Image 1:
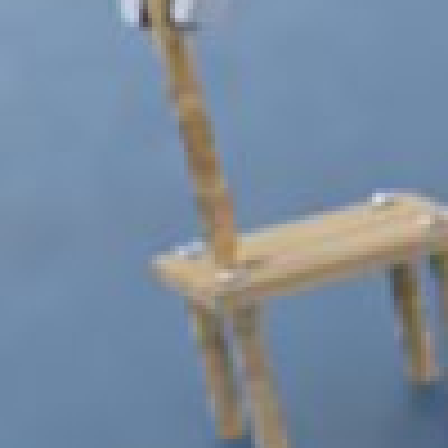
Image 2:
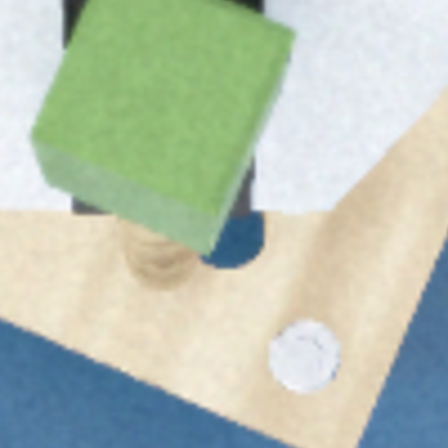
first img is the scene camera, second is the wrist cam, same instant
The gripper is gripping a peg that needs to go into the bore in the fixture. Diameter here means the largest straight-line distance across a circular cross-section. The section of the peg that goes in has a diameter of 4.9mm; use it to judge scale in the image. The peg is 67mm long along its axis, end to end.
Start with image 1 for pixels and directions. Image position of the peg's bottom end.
(227, 261)
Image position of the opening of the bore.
(253, 263)
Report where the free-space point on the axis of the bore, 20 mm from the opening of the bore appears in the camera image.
(227, 144)
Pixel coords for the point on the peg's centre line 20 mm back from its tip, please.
(197, 142)
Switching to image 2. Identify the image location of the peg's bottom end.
(161, 254)
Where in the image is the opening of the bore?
(226, 227)
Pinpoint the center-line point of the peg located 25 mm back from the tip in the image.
(162, 209)
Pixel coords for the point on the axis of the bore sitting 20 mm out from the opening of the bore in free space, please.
(249, 188)
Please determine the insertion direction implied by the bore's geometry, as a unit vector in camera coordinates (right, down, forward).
[-0.05, 0.11, 0.99]
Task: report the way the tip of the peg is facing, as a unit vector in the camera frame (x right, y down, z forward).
[-0.01, 0.11, 0.99]
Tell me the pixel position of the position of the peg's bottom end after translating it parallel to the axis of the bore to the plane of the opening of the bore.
(161, 255)
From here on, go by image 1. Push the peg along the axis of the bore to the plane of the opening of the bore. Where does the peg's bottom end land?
(228, 265)
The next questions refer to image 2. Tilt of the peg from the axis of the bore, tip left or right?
right
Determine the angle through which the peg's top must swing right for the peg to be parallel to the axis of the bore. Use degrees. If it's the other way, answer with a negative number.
2
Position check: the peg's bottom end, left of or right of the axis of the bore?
left
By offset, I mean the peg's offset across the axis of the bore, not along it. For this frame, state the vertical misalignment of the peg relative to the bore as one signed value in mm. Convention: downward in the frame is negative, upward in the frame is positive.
-2 mm
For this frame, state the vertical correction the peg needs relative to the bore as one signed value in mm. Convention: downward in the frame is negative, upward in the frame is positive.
+2 mm
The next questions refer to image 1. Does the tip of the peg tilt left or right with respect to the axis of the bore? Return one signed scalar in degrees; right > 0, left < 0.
1
